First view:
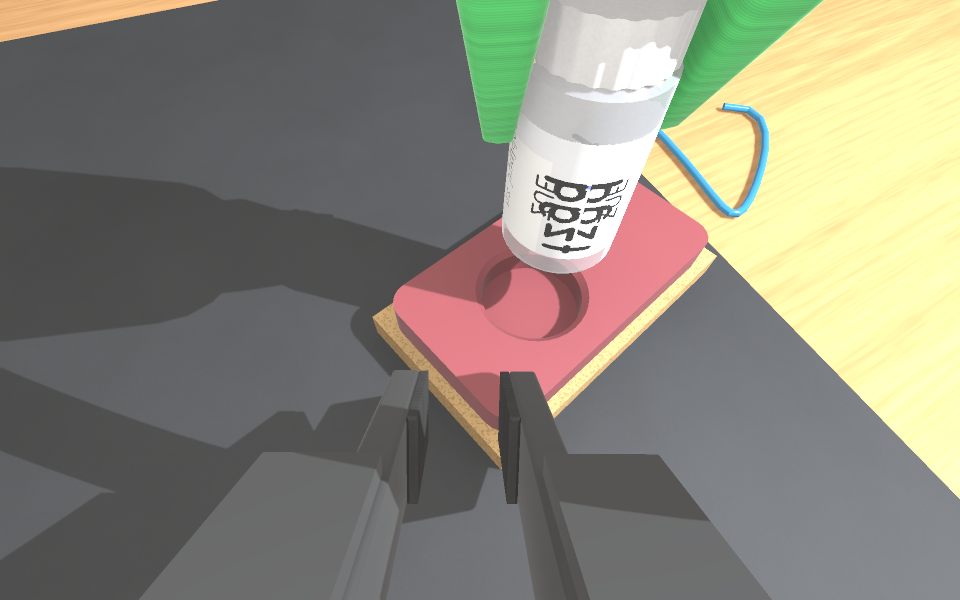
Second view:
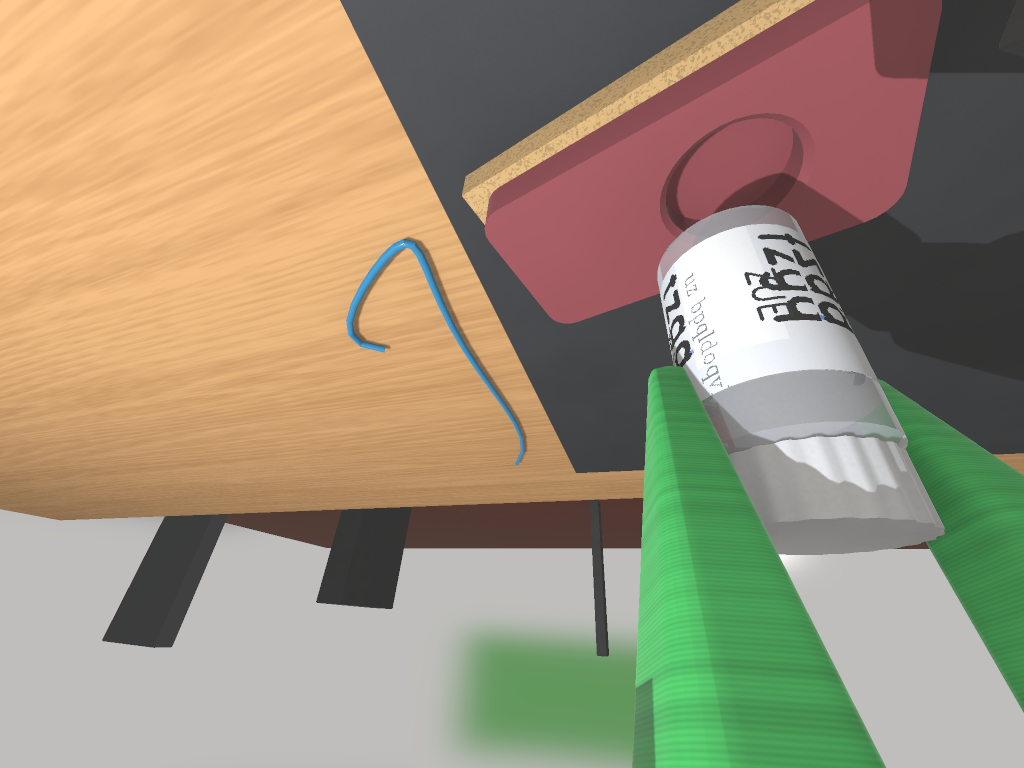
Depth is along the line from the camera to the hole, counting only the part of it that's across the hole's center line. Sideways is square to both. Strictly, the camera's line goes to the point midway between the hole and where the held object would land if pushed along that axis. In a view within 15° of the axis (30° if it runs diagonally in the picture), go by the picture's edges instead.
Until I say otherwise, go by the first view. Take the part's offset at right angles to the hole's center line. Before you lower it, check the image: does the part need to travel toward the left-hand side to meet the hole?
Yes

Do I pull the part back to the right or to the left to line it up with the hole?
left

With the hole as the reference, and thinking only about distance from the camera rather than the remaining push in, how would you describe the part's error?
Further from the camera than the target

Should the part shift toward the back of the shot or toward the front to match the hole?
Toward the front
